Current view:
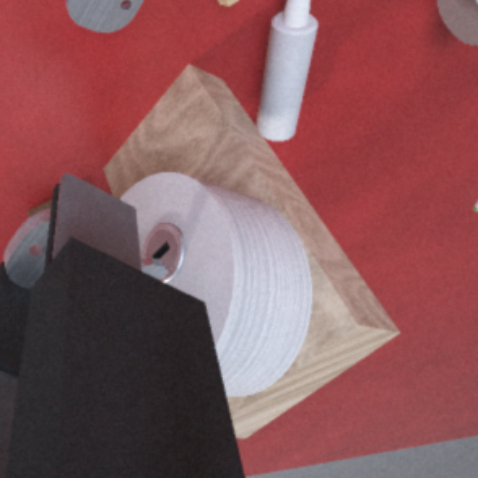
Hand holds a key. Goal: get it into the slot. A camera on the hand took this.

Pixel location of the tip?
[164, 271]
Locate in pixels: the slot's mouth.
[161, 252]
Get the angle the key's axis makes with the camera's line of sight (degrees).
48 degrees
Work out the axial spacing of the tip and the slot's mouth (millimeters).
2 mm
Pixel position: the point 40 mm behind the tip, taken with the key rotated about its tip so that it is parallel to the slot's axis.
[38, 245]
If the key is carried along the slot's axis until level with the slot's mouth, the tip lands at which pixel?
[169, 272]
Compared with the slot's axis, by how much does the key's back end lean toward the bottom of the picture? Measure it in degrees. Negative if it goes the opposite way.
0
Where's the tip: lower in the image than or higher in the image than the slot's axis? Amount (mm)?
Lower, 5 mm
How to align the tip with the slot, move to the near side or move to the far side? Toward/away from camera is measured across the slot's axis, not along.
Far side
